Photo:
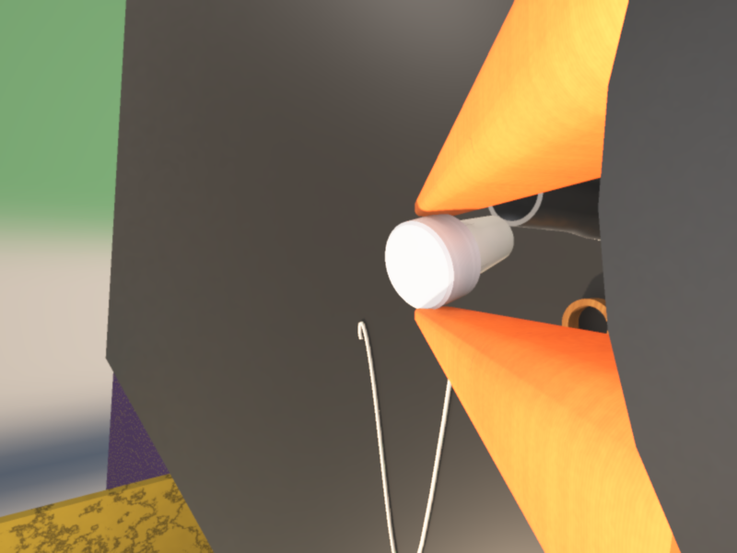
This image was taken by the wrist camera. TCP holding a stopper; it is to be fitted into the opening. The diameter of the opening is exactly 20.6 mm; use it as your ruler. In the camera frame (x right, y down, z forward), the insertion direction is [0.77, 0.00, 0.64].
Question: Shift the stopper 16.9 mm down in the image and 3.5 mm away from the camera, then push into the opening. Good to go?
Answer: No. That move goes the wrong way. Tilt the stopper's back end 15° up in the image and 3° away from the camera, pivoting on its leading end. Move the stopper 16.9 mm up in the image and 3.5 mm away from the camera. Then push it straight in.
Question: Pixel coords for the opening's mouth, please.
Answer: (513, 193)
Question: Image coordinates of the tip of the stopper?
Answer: (493, 238)
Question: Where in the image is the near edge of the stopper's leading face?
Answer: (513, 241)
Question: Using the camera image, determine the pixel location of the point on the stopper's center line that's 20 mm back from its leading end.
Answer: (458, 251)
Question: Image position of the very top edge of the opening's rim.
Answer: (518, 165)
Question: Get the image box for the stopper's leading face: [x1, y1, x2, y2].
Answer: [475, 215, 513, 260]
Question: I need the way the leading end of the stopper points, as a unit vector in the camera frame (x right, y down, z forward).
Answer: [0.74, -0.26, 0.62]
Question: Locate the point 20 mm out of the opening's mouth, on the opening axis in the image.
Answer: (480, 187)
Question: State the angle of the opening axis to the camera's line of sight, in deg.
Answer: 35
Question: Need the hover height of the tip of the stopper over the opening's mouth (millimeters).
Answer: 12.5
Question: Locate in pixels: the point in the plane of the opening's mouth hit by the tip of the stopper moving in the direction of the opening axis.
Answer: (514, 239)
